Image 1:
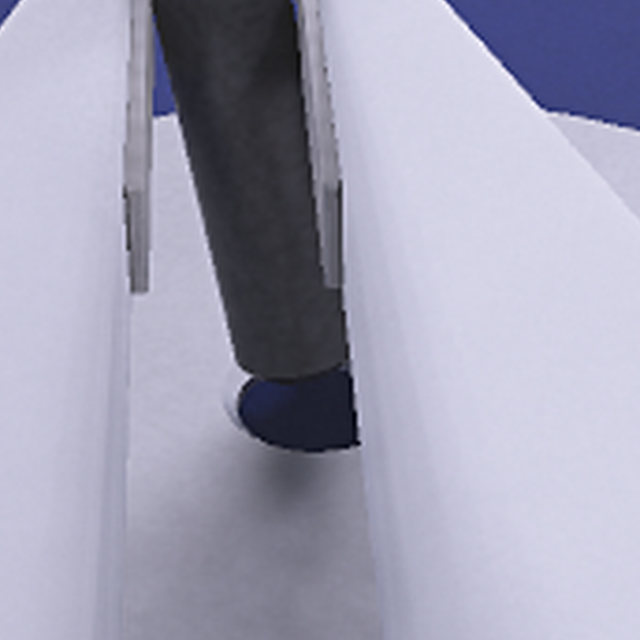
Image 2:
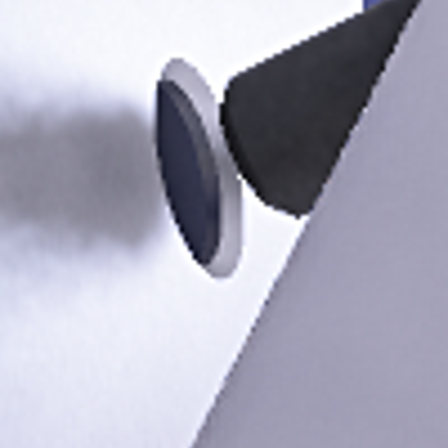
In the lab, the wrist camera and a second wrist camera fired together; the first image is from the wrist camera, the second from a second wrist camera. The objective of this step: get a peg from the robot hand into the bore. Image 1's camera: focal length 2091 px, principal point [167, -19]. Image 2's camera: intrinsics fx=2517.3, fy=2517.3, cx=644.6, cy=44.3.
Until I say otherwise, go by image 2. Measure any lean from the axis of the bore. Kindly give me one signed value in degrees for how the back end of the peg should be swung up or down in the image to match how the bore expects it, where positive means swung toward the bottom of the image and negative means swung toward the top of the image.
+13°

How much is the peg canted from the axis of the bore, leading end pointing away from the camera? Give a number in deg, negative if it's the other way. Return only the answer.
-1

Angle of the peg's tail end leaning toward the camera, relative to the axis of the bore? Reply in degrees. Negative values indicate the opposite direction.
-1

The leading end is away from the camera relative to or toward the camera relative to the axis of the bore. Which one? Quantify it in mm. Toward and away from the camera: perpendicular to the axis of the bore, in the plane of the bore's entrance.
toward, 1.2 mm

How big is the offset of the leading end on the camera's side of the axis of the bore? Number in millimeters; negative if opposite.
1.2
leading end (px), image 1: [302, 359]
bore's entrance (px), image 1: [315, 391]
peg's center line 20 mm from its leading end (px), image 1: [234, 60]
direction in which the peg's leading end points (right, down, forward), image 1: [0.22, 0.93, 0.28]
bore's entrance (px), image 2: [200, 168]
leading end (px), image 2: [250, 155]
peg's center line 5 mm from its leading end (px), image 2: [334, 113]
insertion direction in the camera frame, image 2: [-0.96, 0.22, 0.16]
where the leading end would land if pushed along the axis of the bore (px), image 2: [192, 168]
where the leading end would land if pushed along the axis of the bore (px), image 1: [303, 401]

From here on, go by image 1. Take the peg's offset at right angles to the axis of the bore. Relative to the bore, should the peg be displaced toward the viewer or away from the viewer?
Away from the viewer

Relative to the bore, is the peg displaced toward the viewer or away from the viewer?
Toward the viewer
